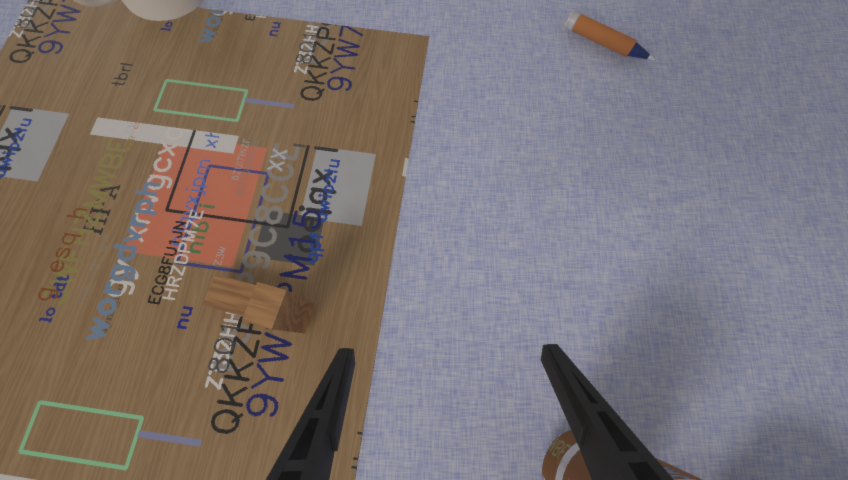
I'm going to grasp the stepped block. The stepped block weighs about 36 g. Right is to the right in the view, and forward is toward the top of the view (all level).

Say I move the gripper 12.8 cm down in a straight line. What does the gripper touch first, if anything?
Nothing
